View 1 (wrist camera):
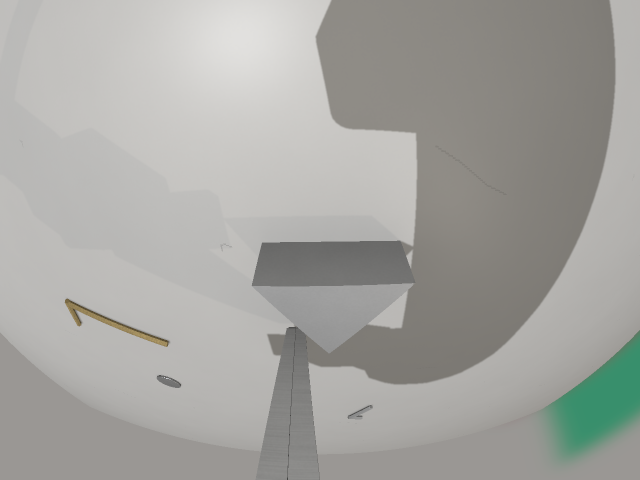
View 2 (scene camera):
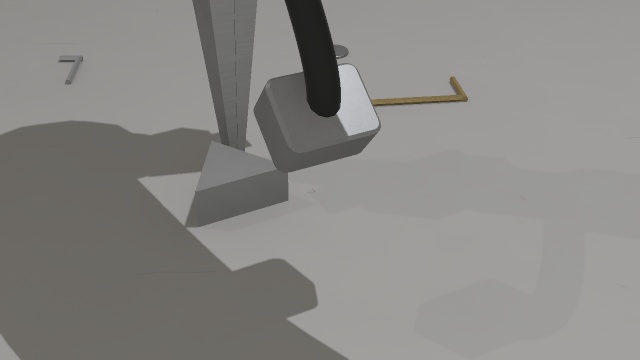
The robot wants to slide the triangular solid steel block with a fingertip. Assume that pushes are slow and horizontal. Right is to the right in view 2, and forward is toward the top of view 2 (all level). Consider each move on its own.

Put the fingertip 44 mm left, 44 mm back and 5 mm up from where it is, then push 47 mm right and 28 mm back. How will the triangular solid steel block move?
It slides, and turns counterclockwise by about 30° (seen from above).

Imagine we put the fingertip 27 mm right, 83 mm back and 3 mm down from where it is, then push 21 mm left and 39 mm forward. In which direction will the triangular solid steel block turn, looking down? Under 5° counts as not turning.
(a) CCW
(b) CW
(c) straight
c

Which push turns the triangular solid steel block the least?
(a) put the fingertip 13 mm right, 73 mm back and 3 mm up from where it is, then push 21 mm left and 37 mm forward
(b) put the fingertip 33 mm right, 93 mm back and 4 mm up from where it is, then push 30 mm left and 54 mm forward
(b)

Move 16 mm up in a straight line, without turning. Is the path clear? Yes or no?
Yes

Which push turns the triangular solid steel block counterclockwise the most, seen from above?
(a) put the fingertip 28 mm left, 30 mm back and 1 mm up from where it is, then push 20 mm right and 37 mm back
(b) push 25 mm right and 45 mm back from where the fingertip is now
(a)
